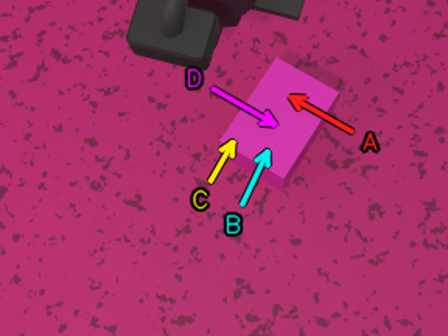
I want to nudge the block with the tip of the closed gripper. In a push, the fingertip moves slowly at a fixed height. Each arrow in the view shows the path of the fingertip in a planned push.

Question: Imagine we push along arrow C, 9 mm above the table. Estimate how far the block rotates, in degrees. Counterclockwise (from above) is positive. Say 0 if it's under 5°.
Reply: -12
